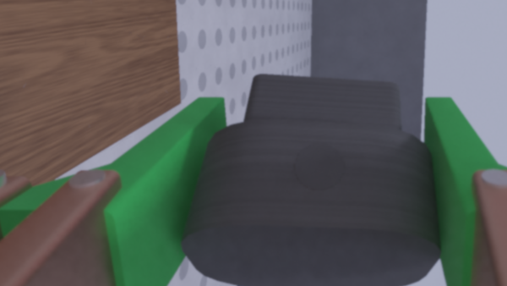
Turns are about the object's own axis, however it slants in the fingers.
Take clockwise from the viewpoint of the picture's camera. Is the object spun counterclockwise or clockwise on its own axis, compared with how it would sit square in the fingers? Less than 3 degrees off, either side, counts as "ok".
Clockwise
